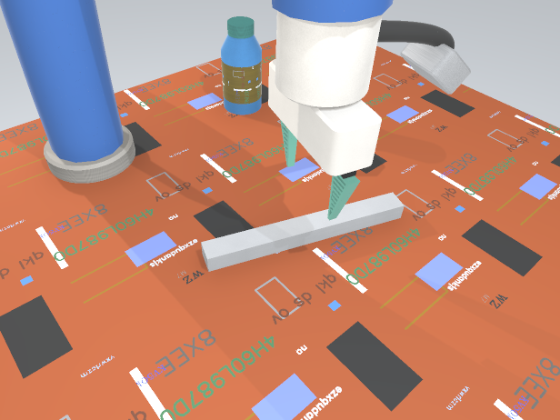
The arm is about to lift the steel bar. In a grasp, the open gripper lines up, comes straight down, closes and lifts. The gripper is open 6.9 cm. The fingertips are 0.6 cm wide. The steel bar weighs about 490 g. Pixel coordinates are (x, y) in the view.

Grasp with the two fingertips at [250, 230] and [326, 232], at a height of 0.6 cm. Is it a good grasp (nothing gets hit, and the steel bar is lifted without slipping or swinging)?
No
